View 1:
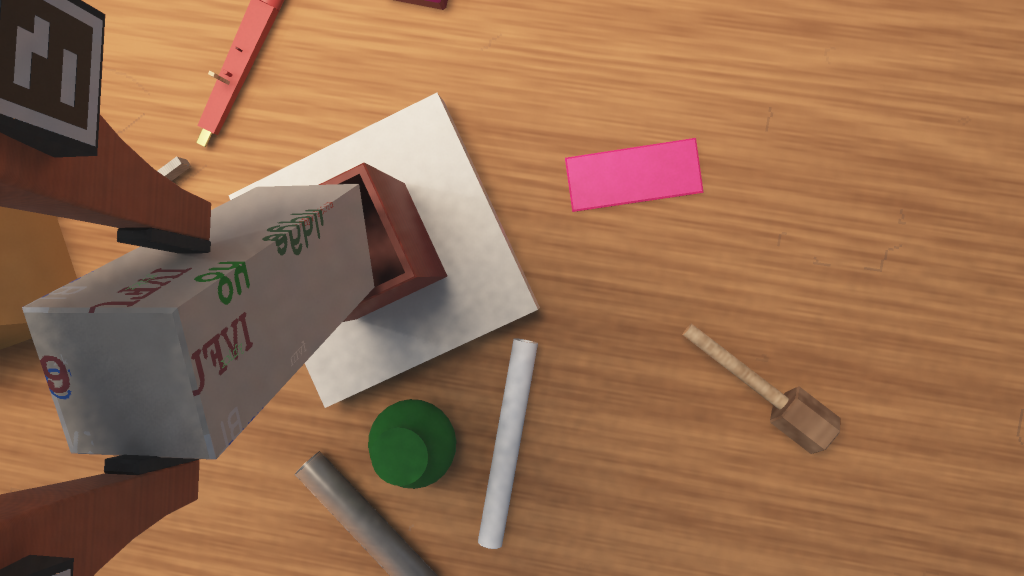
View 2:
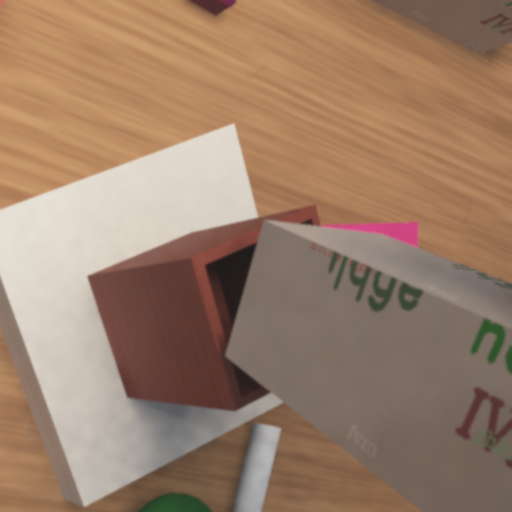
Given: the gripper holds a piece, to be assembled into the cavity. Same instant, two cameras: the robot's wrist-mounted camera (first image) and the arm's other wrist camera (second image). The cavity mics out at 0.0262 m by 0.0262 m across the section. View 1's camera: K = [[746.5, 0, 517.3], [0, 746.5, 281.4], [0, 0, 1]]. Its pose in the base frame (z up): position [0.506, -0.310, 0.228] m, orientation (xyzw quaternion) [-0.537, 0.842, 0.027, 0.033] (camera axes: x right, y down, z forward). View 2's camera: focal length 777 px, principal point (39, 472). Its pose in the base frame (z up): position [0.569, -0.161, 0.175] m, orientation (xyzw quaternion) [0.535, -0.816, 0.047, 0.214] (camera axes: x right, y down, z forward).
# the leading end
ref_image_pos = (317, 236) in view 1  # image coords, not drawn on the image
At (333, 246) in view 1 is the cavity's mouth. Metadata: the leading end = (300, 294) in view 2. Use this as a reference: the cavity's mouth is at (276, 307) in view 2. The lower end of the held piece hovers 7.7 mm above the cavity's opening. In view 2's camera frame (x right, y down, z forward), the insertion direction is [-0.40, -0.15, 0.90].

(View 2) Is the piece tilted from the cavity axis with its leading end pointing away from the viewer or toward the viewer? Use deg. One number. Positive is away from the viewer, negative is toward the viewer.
8
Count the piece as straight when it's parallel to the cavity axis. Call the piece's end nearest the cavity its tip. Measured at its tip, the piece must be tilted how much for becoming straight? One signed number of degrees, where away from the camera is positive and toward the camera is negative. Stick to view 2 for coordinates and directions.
-8°
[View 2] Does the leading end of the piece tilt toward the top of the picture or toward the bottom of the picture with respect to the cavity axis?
up
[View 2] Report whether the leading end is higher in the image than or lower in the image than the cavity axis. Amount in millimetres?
2 mm higher
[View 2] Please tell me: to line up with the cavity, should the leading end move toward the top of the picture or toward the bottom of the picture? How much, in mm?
2 mm down
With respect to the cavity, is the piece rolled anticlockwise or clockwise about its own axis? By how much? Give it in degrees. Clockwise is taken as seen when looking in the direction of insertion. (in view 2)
24° clockwise
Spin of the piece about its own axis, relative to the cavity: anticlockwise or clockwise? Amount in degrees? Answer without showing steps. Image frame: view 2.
24° clockwise
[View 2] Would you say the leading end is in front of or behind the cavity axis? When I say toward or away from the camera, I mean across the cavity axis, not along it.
in front
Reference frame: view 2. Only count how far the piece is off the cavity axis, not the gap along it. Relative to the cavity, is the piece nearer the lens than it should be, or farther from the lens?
Nearer
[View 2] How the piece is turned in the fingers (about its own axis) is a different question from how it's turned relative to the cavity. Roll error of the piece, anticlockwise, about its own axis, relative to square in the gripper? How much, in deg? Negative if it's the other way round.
0
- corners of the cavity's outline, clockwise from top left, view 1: (263, 220), (359, 173), (405, 272), (308, 318)
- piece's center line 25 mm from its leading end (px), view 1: (265, 275)
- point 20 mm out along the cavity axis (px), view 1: (302, 242)
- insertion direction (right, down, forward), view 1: [0.08, -0.01, 1.00]
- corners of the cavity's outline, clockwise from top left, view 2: (204, 264), (311, 218), (341, 346), (241, 397)
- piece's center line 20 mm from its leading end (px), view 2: (368, 332)
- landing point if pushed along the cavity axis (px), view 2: (272, 297)
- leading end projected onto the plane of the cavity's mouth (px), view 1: (328, 238)
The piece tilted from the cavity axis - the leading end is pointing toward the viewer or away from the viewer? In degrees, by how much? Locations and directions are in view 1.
3° toward
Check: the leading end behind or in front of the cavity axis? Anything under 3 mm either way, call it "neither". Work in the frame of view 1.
neither
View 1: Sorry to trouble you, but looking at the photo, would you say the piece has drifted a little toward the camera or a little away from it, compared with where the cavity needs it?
away
